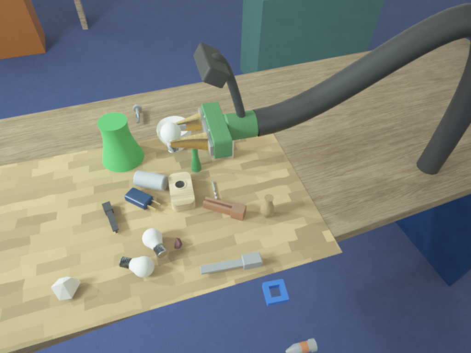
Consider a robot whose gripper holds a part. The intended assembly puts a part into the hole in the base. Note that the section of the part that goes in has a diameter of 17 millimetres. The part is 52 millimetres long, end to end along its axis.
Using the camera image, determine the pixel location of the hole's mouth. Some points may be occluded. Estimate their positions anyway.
(179, 184)
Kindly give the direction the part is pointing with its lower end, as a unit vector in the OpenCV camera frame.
[-0.04, 0.66, 0.75]
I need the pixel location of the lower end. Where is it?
(173, 149)
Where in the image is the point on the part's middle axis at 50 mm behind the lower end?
(169, 125)
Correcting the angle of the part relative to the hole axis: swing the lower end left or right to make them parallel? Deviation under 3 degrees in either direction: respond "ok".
ok
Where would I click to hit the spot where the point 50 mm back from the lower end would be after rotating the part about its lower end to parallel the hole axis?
(169, 125)
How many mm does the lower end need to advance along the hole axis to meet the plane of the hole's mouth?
Can't tell exactly from this far: roughly 54 to 118 mm. A closer look would settle it.
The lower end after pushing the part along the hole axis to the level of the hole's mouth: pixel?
(178, 184)
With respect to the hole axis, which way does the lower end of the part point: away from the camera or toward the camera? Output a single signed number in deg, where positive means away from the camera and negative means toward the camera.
0
